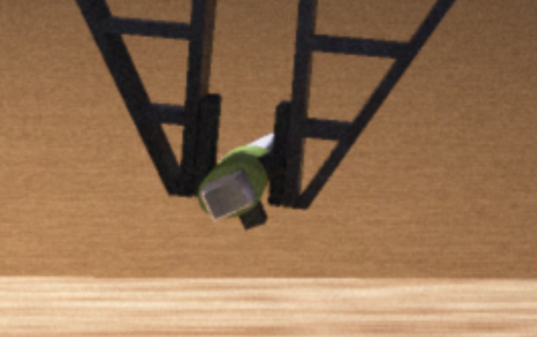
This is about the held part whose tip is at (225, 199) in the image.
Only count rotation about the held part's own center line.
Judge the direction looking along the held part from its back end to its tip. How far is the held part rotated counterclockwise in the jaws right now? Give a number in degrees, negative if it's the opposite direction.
-30
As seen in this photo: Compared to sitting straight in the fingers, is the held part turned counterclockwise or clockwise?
counterclockwise
